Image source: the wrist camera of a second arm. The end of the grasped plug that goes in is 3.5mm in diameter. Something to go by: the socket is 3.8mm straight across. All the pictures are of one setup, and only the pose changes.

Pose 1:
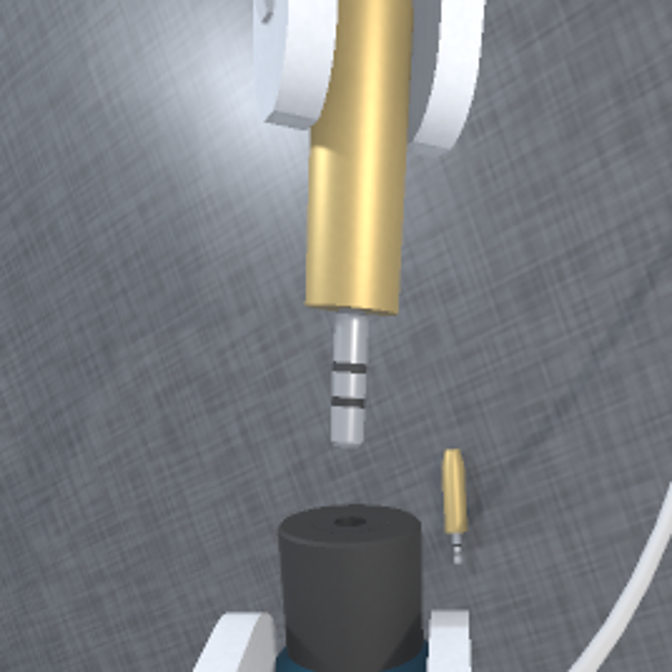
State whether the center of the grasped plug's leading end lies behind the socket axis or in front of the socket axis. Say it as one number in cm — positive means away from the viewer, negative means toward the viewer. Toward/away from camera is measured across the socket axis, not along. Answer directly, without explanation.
0.01
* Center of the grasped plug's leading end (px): [346, 446]
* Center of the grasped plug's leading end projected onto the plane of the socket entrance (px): [350, 522]
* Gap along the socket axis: 0.85 cm

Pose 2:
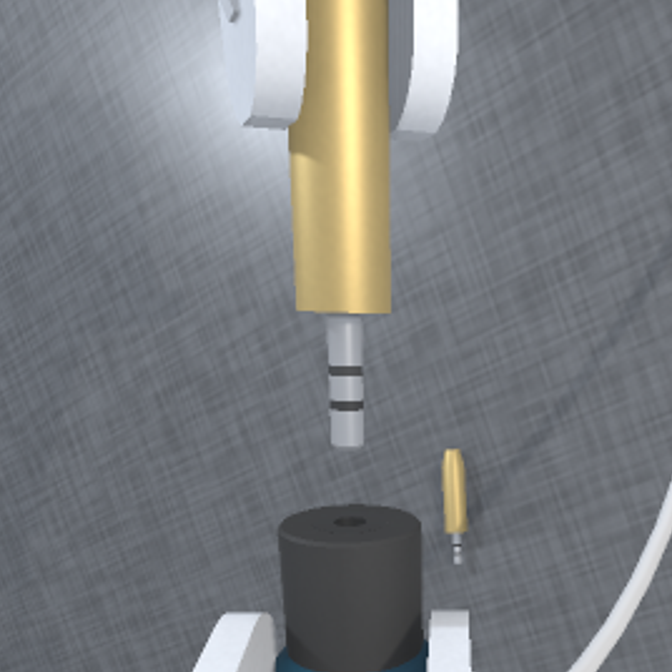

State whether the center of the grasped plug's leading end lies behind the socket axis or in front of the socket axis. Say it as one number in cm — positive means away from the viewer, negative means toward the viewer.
0.00
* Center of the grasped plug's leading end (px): [347, 448]
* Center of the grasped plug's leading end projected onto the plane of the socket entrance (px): [351, 522]
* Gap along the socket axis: 0.83 cm

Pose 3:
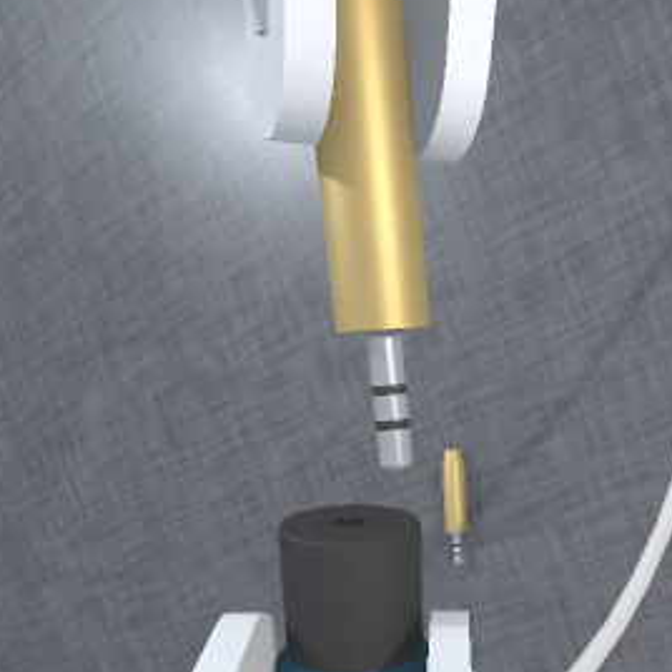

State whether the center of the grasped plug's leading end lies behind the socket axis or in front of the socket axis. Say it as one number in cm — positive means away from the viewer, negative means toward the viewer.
-0.29
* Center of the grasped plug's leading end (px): [396, 468]
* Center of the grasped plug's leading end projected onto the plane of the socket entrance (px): [398, 528]
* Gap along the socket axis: 0.66 cm

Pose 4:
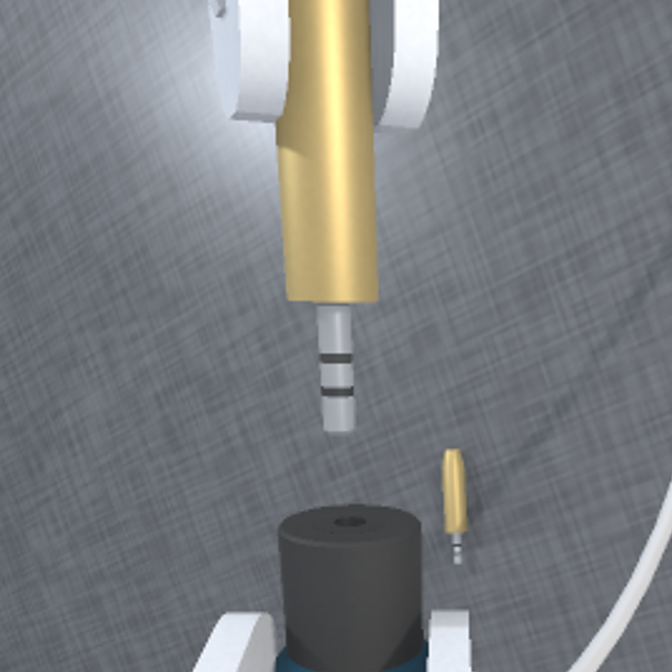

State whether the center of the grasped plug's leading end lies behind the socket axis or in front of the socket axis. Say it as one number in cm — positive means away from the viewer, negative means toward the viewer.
0.39
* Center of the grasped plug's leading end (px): [339, 433]
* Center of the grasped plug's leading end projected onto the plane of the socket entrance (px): [343, 513]
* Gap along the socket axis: 0.92 cm

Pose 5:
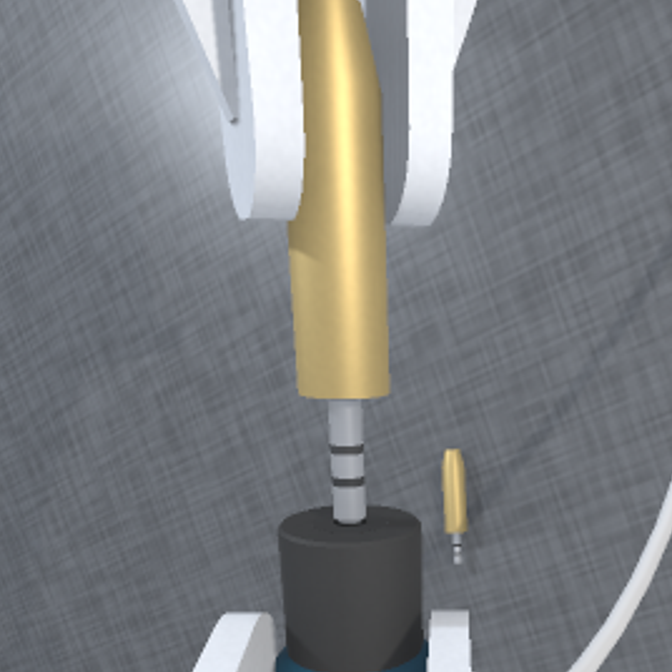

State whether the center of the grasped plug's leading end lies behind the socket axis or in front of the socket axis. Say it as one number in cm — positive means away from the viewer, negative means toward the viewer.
0.00
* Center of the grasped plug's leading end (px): [350, 520]
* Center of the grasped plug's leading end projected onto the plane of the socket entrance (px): [350, 522]
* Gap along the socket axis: 0.02 cm
